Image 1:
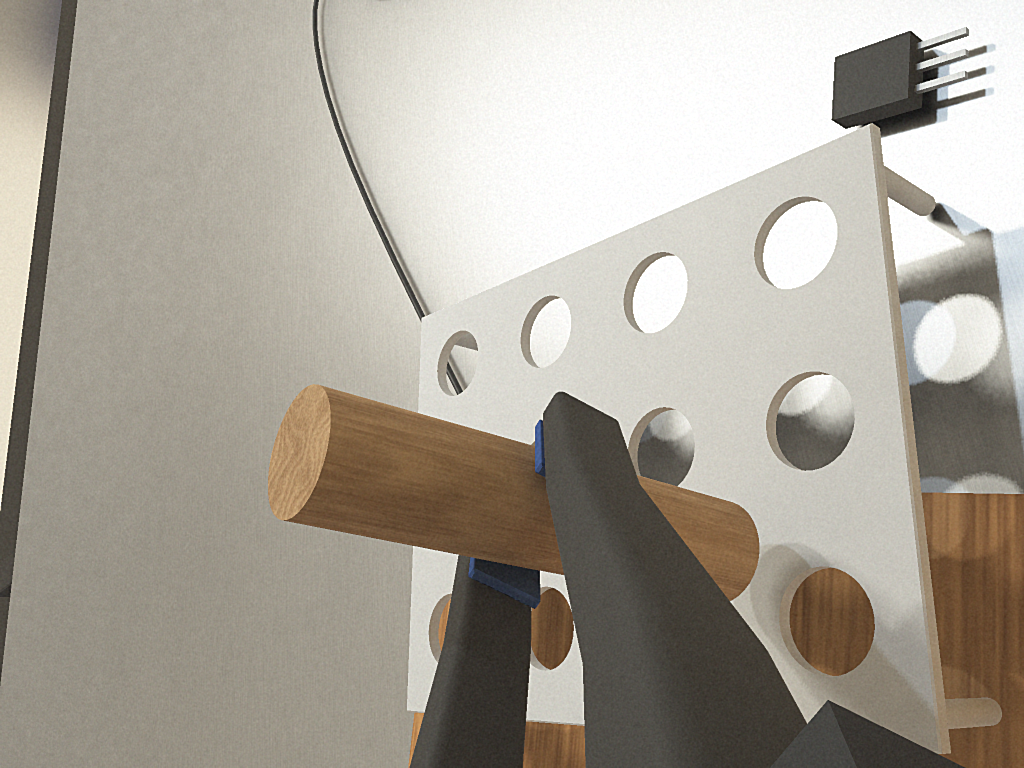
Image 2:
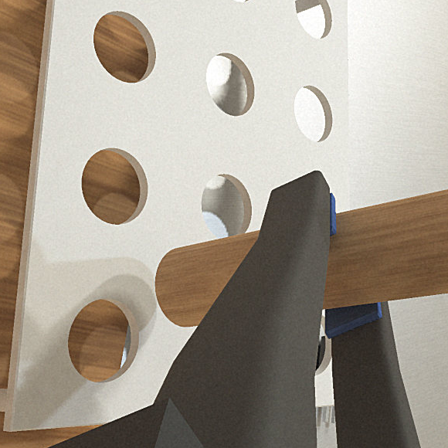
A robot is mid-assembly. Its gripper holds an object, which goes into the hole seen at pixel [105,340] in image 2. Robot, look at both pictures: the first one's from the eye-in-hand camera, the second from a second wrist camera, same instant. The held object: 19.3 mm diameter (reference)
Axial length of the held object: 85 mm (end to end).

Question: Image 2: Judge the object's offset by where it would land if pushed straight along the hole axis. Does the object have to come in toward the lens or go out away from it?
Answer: in
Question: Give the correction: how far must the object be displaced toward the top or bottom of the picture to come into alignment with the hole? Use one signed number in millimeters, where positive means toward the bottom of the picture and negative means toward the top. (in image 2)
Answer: +12 mm
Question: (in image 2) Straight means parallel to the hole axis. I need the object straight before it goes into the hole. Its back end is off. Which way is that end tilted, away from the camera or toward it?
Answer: Away from the camera.
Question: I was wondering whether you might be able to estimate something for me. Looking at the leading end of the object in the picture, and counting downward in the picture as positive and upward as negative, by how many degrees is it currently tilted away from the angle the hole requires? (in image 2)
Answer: +4°
